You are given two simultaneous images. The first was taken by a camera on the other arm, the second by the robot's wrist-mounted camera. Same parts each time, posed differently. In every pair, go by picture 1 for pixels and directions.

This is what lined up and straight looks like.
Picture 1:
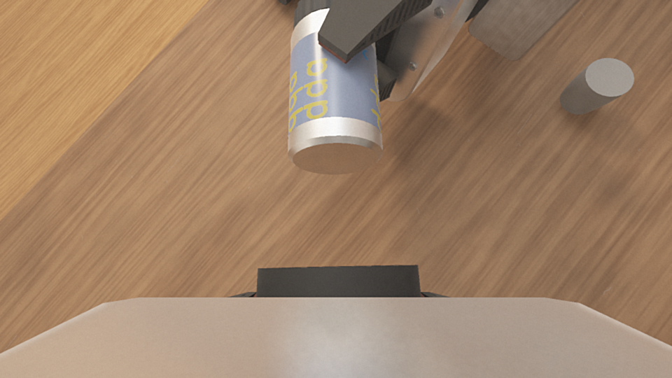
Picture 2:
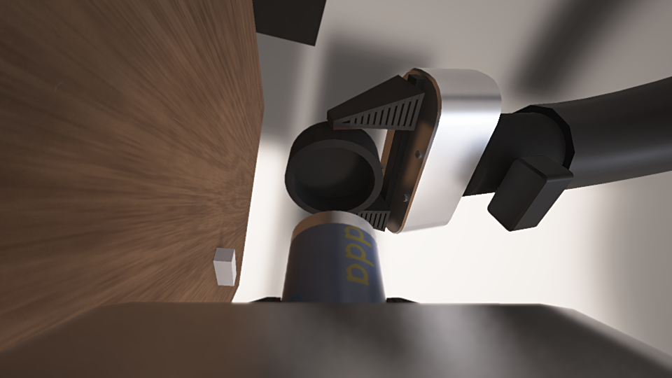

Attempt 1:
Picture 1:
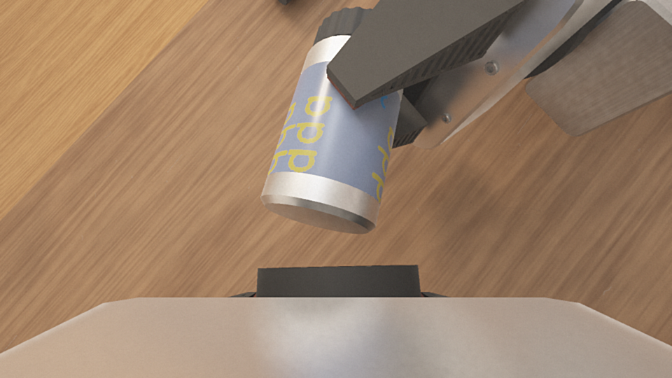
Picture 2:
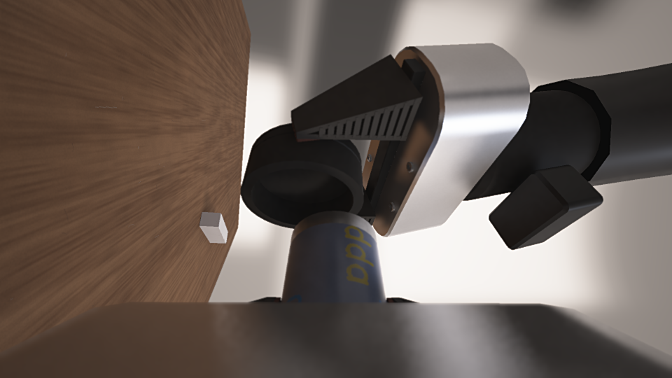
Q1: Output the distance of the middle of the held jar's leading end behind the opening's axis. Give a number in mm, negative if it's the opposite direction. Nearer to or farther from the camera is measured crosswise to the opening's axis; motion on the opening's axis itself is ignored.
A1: -15.5

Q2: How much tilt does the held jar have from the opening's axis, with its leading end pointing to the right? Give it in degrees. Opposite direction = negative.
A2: -15

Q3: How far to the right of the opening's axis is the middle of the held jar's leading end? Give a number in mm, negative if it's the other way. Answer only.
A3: -7.4

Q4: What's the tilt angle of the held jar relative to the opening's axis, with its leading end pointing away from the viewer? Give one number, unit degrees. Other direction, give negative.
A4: 0

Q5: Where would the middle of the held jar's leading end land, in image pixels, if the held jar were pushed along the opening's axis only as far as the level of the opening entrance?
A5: (316, 267)

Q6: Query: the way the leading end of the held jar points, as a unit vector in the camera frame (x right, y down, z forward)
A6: [-0.23, 0.93, -0.27]

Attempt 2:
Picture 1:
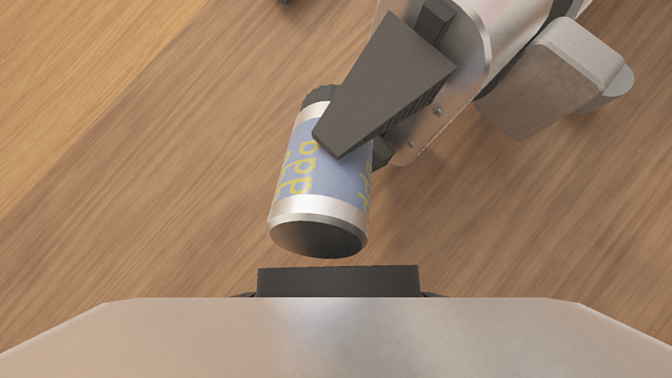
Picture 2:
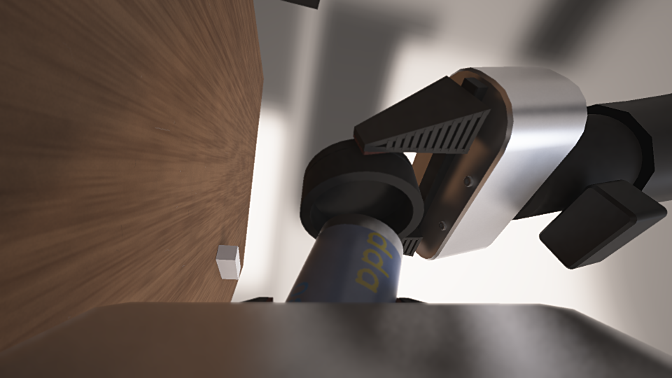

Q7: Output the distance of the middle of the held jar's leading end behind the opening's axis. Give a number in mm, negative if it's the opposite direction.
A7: -0.3

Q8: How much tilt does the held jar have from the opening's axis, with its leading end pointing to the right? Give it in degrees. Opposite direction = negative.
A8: -8

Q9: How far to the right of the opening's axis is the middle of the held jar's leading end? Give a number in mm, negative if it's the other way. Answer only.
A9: -8.4

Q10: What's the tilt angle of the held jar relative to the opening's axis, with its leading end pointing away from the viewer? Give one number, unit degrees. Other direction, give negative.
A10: -18

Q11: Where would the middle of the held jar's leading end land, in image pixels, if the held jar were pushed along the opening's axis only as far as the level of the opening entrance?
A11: (315, 266)

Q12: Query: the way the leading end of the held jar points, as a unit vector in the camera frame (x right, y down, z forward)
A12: [-0.11, 0.83, -0.55]

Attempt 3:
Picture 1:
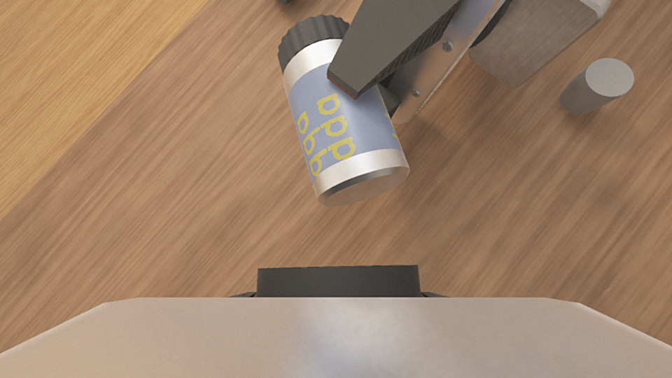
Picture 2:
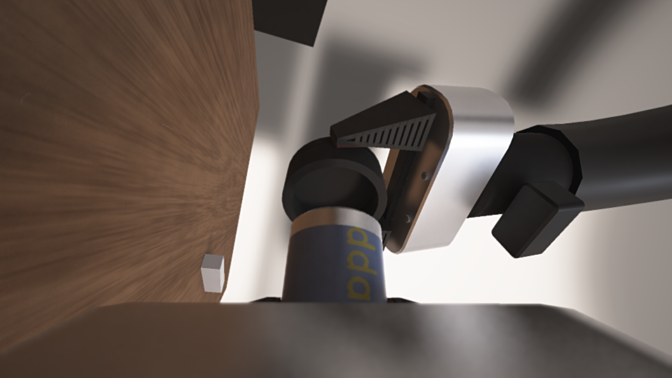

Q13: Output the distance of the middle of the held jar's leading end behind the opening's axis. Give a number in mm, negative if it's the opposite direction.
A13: +1.8

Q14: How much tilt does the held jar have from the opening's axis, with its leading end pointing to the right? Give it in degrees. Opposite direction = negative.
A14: +16

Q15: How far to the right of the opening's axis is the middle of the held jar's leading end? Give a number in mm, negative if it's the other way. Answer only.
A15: +11.8

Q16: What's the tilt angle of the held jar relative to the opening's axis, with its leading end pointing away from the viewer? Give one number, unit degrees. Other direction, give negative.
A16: +2

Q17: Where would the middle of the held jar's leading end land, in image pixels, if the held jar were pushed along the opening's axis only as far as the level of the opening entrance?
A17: (368, 265)

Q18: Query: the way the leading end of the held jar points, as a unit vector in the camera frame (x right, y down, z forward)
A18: [0.29, 0.93, -0.24]
